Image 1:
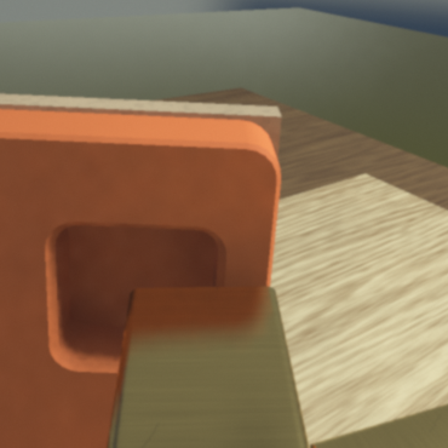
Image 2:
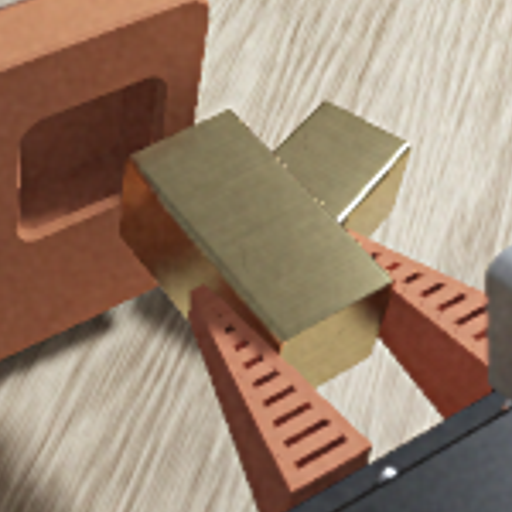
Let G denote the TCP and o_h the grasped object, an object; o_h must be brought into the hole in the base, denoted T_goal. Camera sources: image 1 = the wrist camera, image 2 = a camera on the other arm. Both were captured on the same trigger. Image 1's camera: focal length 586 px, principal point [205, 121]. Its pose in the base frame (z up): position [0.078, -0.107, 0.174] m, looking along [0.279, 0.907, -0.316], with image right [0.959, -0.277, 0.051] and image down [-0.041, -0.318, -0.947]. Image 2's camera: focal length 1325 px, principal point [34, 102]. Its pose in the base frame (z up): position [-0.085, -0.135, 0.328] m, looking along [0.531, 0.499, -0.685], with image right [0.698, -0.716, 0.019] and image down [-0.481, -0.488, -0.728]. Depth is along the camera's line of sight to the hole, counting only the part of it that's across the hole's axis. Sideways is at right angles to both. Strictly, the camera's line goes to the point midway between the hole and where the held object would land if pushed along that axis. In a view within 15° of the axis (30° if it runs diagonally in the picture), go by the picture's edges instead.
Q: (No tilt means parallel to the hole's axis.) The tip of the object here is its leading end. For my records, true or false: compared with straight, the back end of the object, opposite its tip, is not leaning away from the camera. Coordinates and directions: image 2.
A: False
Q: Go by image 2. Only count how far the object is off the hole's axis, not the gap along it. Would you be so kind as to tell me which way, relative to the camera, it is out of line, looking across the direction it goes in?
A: Away from the camera
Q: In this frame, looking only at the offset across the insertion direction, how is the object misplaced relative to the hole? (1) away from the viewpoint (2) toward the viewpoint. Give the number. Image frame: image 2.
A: 1
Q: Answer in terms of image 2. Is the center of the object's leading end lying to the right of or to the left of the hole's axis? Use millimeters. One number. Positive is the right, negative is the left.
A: 14.0
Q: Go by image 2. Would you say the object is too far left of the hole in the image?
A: No
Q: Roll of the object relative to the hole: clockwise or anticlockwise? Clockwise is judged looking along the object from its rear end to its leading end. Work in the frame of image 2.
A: anticlockwise
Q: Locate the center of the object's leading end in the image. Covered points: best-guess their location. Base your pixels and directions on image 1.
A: [203, 345]
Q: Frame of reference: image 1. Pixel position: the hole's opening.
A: [135, 302]
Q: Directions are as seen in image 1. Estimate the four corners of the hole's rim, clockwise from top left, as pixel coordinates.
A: [52, 228], [219, 234], [210, 370], [57, 364]
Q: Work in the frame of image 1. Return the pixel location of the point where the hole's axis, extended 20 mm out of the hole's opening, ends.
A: [126, 357]
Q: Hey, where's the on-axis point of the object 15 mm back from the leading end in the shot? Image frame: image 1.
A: [204, 396]
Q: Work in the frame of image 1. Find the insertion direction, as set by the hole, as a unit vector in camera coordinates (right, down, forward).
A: [-0.01, -0.32, 0.95]
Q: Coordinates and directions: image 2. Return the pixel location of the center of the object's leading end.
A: [174, 173]
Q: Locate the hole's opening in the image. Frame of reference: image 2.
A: [91, 160]
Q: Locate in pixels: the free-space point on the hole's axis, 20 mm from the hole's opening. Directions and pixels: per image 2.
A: [133, 210]
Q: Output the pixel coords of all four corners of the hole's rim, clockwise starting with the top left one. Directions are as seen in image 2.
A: [24, 131], [162, 77], [150, 186], [22, 240]
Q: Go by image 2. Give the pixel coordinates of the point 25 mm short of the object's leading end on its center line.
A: [233, 240]
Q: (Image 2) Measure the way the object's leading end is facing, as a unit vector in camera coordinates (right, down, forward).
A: [-0.52, -0.63, 0.58]
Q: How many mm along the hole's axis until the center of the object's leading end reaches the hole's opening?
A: 13.3 mm
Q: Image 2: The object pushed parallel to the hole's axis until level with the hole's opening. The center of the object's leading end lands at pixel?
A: [146, 141]
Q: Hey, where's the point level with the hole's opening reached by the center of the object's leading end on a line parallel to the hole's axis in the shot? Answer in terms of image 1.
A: [202, 309]
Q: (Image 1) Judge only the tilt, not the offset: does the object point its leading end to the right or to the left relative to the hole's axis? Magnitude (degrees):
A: 1 deg left
